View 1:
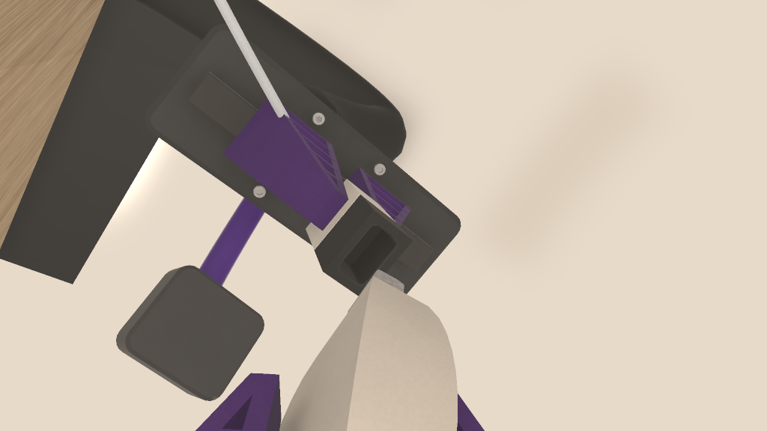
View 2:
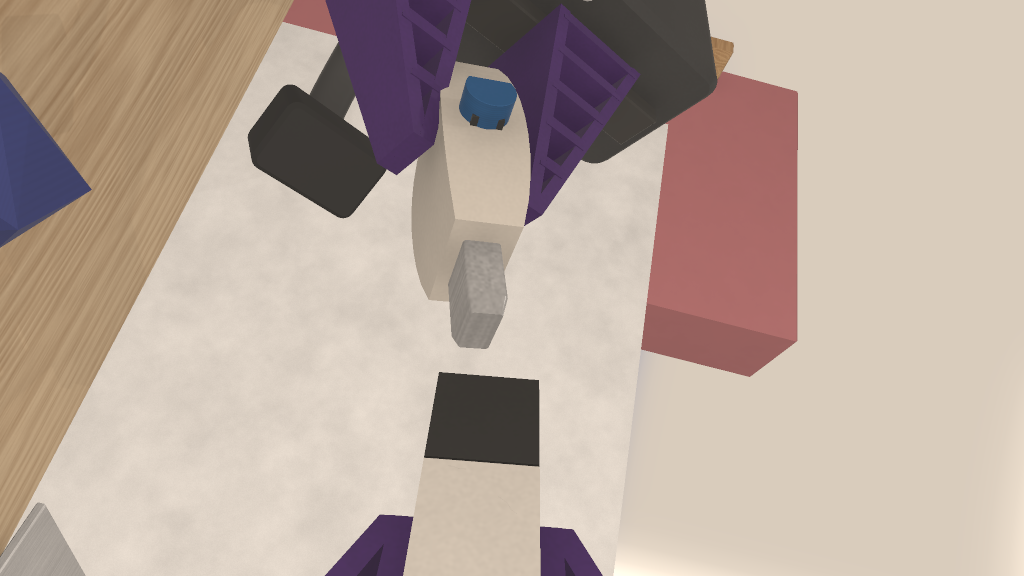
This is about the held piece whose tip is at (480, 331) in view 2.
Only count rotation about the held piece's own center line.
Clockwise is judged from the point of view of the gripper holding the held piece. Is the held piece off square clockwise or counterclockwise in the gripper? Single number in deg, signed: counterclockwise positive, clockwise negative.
-26
